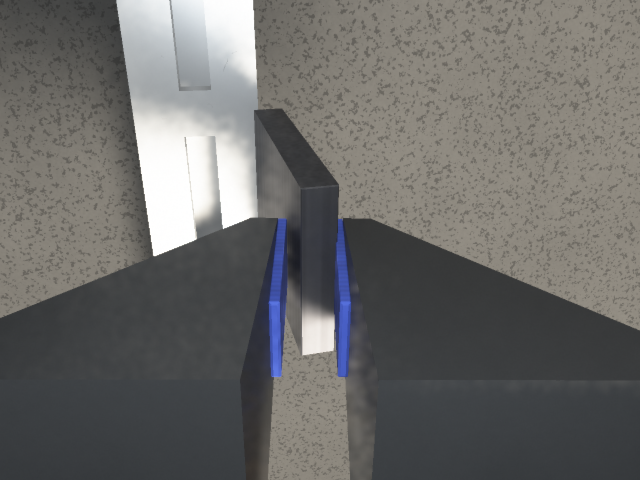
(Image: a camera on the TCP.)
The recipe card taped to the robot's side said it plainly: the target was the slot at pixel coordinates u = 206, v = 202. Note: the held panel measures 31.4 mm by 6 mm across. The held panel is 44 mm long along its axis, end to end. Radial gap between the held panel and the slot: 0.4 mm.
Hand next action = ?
Swing the held panel's tail end 8° left, pivoting on its leading end. Move the held panel 14 mm left and 8 mm away from the camera. Then push it straight in.

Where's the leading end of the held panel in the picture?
(269, 178)

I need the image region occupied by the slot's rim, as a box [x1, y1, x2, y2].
[184, 135, 225, 263]

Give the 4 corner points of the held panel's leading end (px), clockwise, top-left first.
(253, 109), (281, 108), (284, 238), (258, 241)

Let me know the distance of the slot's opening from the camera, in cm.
14.7 cm

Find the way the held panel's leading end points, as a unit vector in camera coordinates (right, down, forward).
[-0.25, -0.45, 0.86]

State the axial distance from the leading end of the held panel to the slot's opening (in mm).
5 mm

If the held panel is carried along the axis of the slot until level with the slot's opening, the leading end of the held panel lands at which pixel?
(268, 170)

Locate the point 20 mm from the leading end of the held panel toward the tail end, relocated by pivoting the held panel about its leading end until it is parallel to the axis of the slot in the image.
(275, 216)
